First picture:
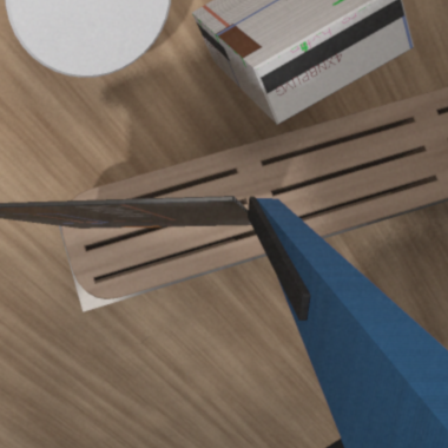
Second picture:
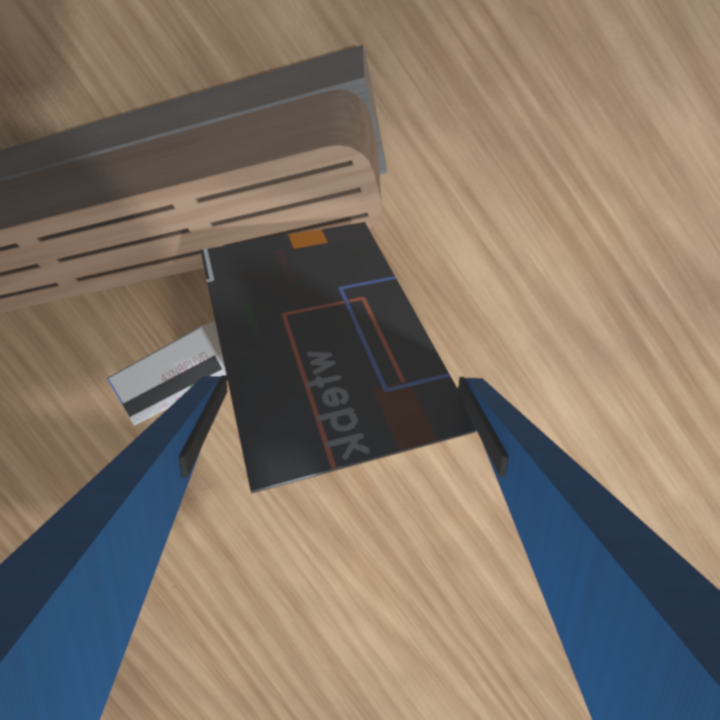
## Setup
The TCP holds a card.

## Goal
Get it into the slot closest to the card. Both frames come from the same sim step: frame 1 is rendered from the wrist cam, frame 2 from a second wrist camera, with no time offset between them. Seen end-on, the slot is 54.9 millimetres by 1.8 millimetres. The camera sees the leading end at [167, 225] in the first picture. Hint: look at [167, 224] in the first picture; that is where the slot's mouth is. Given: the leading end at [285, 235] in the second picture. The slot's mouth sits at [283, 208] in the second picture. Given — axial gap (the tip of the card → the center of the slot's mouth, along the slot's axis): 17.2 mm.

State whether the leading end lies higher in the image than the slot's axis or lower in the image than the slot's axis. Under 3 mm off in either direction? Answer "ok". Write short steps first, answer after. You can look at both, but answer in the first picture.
Leading end at [167, 225], slot at [167, 224]
Gap along the axis ≈ 17.2 mm
Pushed straight in, it lands at [161, 231]
Its miss has a component of 7.4 px down in the image
Scale that way ≈ 3.09 px/mm
Offset = 7.4 / 3.09 = 2.4 mm
=> ok

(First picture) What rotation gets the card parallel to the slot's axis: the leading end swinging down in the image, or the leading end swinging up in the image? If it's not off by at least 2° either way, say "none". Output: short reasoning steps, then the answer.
Leading end at [167, 225]
50 mm back along its center line: [125, 215]
If it were straight, that would be at [191, 199]
The difference has a component of 15.0 px down in the image
At about 4.47 px/mm, that's 15.0 / 4.47 = 3.4 mm
Its rear end leans asin(3.4 / 50) = 4° that way, so its leading end points up in the image
=> Down

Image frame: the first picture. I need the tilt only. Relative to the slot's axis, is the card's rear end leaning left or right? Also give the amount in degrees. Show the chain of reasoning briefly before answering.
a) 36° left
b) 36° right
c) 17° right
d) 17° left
Leading end at [167, 225]
50 mm back along its center line: [125, 215]
If it were straight, that would be at [191, 199]
The difference has a component of 65.1 px left
At about 4.5 px/mm, that's 65.1 / 4.5 = 14.5 mm
Its rear end leans asin(14.5 / 50) = 17° that way, so its leading end points right
=> d

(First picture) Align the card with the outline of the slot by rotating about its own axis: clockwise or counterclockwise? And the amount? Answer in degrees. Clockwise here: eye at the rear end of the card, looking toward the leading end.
Counterclockwise, 17°

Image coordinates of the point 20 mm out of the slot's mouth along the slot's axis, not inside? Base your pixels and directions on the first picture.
[174, 216]

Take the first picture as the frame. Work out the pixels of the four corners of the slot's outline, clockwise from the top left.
[86, 245], [244, 198], [246, 203], [88, 250]

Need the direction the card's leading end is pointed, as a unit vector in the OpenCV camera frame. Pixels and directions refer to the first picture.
[0.25, 0.11, 0.96]

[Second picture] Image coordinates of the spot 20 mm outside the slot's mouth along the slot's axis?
[279, 247]

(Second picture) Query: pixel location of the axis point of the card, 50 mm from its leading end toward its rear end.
[327, 345]

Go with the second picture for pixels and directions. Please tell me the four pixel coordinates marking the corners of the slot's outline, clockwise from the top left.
[211, 223], [358, 188], [359, 192], [213, 227]

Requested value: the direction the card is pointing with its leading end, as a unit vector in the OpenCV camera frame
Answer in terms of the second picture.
[-0.30, -0.73, 0.61]

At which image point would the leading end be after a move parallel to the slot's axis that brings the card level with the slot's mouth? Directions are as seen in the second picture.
[288, 202]
